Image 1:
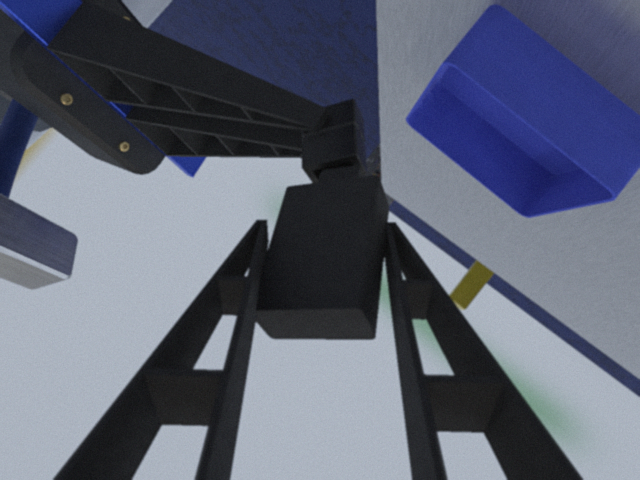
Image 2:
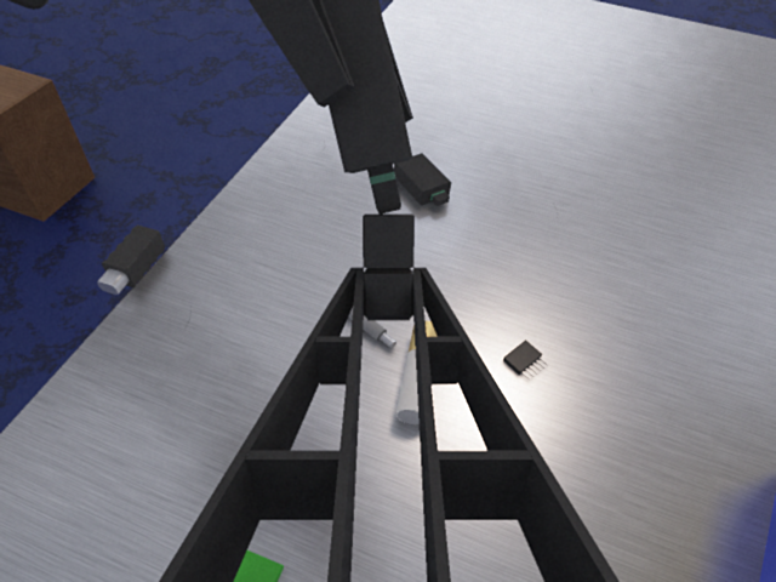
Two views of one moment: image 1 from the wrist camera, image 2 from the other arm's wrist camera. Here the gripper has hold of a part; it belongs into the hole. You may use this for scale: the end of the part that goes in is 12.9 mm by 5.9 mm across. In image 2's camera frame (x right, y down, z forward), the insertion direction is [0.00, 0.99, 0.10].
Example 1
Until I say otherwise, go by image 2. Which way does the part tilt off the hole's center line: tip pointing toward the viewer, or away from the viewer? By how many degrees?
away, 6°

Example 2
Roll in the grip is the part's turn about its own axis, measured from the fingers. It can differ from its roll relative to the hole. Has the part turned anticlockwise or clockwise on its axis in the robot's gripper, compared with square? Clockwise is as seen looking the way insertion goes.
anticlockwise

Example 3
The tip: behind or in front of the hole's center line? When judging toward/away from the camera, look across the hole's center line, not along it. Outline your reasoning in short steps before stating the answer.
Image 2: tip at x=390, y=210, hole at x=388, y=215
Image 1: tip at x=342, y=173, hole at x=334, y=171
Let g be the gap along the axis, d the offset away from image 2's camera, and s the offset to the right in image 2
s ≈ 0.4 mm
In image 2 it looks 1.2 mm out along the axis: 1.0 g - 0.03 d = 1.2
In image 1 it looks 2.5 mm across the axis (right is positive): 0.94 d + 0.33 s = 2.5
Solving: g = 1.3 mm, d = 2.5 mm
Answer: behind

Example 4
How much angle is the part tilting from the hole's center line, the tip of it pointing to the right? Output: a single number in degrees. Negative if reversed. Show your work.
Tip at x=390, y=210
30 mm back along its center line: x=361, y=83
If it were straight, that would be at x=390, y=82
The difference has a component of 28.7 px to the left
At about 4.27 px/mm, that's 28.7 / 4.27 = 6.7 mm
Its tail end leans asin(6.7 / 30) = 13° that way, so its tip points to the right
Answer: 13

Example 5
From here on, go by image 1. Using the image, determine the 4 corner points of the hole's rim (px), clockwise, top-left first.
x=311, y=170, x=351, y=161, x=357, y=172, x=318, y=180

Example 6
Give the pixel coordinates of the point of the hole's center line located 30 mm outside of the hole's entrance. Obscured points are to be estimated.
x=336, y=256

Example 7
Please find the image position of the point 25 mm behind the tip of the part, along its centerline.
x=330, y=234

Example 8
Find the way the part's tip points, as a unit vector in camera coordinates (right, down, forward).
[0.17, -0.78, 0.60]

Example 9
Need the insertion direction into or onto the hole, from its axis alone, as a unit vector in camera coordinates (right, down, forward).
[0.00, -0.89, 0.46]

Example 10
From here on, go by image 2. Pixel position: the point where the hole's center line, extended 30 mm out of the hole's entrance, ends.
x=388, y=85

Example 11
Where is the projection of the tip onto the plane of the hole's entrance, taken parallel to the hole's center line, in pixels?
x=390, y=215

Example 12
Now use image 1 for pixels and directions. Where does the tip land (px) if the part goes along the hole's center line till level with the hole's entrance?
x=342, y=170

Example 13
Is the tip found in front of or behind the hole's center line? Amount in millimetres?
in front, 0.4 mm

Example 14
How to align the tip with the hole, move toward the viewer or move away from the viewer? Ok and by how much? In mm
away, 0.4 mm
